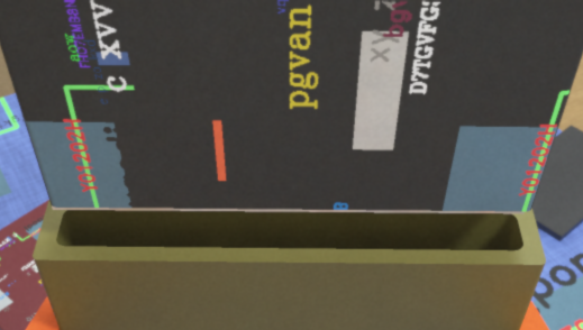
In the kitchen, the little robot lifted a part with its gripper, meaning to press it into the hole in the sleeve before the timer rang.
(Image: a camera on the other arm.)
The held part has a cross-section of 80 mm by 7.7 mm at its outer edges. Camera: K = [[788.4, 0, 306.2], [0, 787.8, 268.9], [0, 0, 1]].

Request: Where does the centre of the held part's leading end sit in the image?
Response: [292, 199]
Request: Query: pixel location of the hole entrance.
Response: [291, 228]
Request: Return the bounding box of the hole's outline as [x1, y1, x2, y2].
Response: [54, 207, 525, 250]
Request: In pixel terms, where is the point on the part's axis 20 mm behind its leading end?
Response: [293, 104]
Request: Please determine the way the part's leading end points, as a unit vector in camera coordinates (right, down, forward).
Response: [-0.02, 0.65, 0.76]
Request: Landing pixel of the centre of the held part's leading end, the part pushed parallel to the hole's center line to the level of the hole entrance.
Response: [292, 229]
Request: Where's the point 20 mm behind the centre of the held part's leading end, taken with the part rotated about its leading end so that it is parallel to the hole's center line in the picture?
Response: [293, 104]
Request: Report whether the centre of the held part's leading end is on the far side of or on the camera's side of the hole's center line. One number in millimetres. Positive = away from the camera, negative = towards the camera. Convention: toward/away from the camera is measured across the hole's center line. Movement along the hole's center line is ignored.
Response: -0.1
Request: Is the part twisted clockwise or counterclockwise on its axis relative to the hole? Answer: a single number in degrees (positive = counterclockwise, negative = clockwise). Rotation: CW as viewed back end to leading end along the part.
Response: 0
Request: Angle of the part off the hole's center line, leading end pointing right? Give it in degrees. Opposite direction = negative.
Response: 0
